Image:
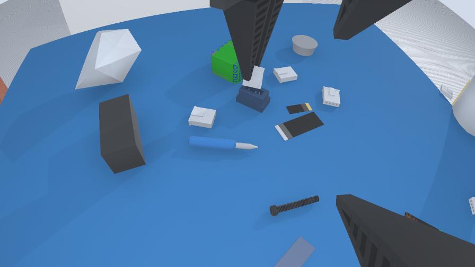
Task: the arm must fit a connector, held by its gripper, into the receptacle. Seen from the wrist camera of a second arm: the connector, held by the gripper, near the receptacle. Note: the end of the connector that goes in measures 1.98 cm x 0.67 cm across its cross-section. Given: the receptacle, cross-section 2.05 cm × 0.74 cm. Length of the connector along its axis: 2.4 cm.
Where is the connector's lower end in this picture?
[252, 85]

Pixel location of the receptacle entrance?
[254, 89]

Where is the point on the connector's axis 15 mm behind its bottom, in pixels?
[253, 74]

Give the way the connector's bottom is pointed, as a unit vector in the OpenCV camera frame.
[-0.03, 0.61, 0.79]

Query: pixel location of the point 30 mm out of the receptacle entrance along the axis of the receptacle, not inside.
[256, 67]

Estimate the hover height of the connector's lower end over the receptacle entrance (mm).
1.5

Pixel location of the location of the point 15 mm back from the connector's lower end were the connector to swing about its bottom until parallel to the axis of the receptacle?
[253, 74]

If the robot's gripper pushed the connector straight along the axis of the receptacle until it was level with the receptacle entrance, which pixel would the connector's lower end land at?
[252, 86]

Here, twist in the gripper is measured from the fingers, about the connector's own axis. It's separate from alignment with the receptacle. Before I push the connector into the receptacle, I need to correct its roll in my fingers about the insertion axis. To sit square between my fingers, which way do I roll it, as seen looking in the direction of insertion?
Clockwise

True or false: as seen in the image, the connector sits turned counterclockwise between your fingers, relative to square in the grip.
True

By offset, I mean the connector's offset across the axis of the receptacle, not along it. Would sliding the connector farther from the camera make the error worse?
Yes

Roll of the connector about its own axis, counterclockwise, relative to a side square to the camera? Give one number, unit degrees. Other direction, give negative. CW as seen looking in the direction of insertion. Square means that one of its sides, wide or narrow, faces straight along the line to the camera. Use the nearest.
-10

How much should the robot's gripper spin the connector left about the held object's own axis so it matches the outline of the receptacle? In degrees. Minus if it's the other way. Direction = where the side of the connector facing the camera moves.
15

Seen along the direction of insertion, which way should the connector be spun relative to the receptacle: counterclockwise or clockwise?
It should be spun clockwise.

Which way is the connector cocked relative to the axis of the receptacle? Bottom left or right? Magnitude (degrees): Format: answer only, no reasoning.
0°
